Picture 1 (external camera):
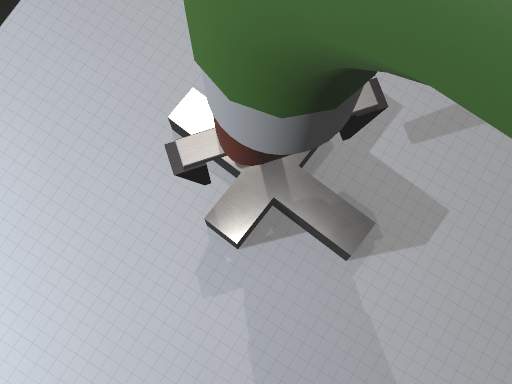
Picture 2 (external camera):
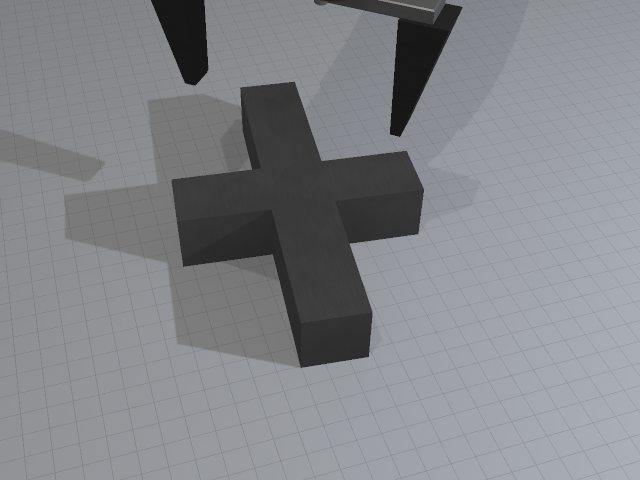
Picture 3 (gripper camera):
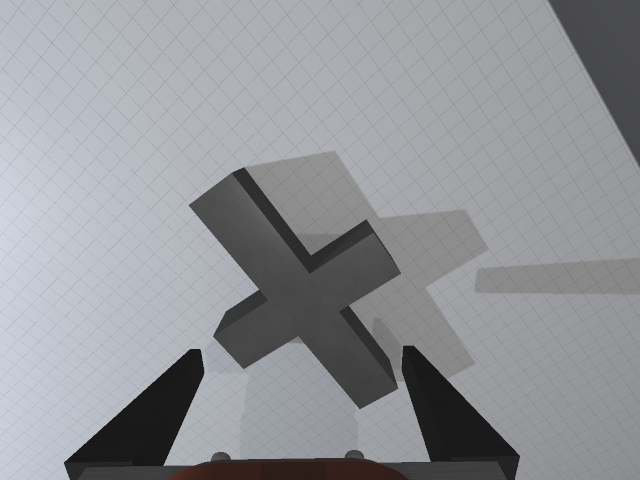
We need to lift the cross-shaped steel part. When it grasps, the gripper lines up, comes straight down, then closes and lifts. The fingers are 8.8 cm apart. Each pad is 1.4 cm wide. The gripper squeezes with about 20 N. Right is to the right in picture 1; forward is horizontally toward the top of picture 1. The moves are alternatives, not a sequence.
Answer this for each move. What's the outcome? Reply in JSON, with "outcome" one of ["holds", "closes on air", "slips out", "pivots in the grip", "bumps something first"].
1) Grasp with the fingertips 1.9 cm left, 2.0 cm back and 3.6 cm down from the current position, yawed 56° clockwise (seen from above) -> {"outcome": "closes on air"}
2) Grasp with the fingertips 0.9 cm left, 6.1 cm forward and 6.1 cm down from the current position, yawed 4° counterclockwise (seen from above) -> {"outcome": "bumps something first"}
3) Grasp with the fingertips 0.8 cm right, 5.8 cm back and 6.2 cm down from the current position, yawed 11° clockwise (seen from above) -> {"outcome": "bumps something first"}
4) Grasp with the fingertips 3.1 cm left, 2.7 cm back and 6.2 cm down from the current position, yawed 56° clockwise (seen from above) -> {"outcome": "pivots in the grip"}
